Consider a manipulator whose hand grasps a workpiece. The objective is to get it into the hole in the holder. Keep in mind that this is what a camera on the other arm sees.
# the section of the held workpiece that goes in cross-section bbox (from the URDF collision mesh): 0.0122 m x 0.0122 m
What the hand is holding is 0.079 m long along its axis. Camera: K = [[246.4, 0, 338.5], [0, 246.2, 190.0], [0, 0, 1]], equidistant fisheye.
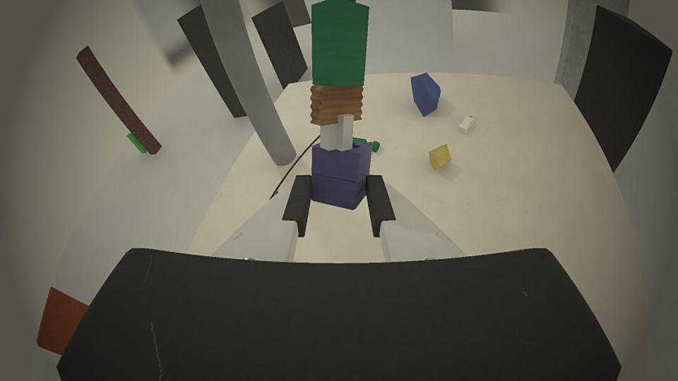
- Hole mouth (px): (343, 144)
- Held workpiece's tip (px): (336, 146)
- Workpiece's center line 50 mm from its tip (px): (340, 16)
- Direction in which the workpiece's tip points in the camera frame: [-0.03, 0.89, 0.46]
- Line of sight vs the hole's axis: 78 degrees
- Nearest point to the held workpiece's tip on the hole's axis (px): (343, 143)
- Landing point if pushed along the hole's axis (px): (336, 148)
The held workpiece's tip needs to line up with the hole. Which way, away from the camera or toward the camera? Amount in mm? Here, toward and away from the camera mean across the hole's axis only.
Away, 6.5 mm
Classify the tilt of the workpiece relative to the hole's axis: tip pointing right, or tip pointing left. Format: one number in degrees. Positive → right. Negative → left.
1
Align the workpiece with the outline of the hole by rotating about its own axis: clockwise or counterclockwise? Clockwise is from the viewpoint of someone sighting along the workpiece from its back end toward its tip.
Counterclockwise
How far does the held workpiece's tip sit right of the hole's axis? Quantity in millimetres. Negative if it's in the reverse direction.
-2.8
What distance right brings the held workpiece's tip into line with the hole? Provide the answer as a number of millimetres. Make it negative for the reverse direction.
2.8
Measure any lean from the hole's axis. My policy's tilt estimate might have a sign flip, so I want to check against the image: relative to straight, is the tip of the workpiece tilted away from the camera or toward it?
The tip is tilted away from the camera.
